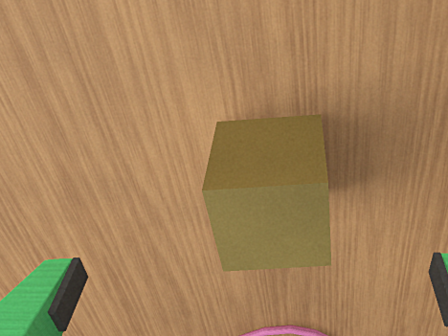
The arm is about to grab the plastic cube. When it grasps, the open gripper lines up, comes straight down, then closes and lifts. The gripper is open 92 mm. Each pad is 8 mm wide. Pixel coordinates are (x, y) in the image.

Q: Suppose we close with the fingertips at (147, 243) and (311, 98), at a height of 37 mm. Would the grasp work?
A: No
